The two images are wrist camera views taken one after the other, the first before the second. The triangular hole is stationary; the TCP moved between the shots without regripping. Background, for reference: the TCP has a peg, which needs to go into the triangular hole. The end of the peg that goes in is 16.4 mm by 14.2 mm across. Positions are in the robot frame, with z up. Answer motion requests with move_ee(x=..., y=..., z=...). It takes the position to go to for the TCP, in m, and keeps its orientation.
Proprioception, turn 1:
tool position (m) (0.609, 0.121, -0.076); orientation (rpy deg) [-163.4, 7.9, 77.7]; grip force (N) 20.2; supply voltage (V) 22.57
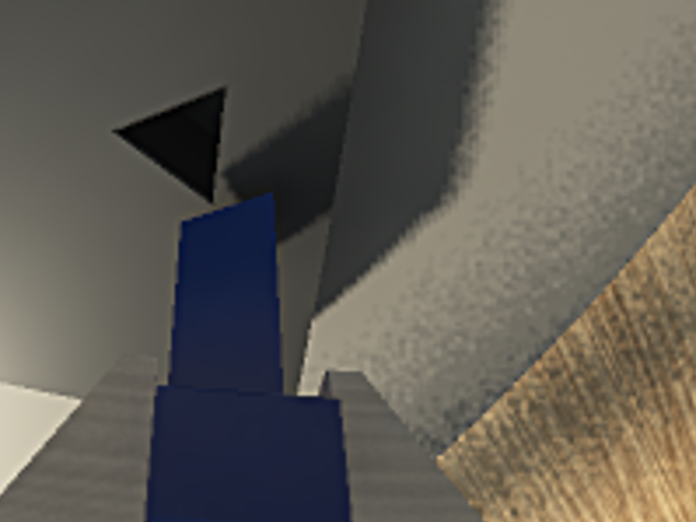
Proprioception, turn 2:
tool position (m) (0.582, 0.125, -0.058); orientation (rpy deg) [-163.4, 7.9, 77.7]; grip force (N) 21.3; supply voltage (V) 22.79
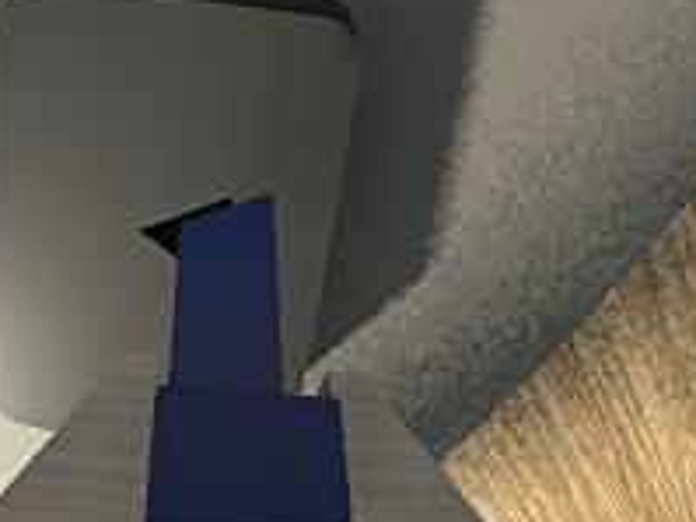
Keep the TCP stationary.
move_ee(x=0.582, y=0.125, z=-0.058)
